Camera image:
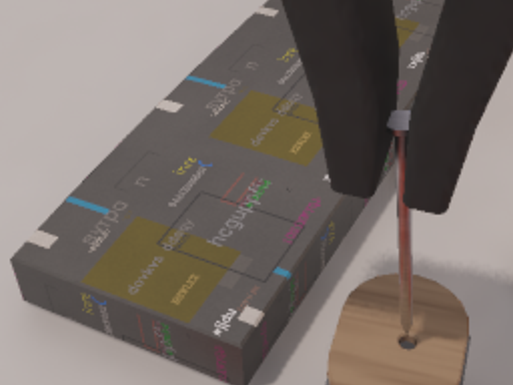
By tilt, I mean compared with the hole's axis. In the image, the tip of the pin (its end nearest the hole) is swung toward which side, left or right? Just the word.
right
